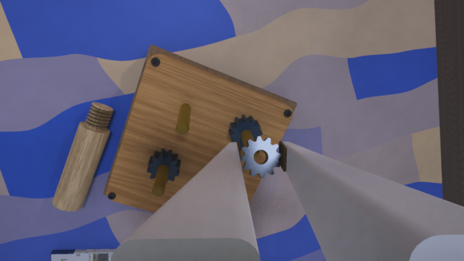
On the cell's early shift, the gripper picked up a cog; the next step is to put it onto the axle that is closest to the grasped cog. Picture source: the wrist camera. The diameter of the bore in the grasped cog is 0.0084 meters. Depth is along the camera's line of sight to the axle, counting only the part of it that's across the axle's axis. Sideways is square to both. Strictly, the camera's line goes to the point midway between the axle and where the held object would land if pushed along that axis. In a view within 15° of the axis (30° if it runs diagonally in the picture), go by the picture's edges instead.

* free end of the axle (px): (253, 153)
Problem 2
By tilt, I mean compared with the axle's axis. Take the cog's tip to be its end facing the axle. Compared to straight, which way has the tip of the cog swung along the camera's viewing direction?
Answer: Away from the camera
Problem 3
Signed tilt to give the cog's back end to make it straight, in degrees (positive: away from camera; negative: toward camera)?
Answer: +26°
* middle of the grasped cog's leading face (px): (258, 156)
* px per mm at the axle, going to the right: 1.6
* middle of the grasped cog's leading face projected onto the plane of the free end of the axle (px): (257, 153)
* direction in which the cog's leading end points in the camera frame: [-0.02, 0.08, 1.00]
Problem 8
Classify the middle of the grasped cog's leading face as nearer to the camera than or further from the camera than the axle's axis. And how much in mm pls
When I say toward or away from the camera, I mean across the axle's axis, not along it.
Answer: further, 0.9 mm
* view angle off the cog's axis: 6°
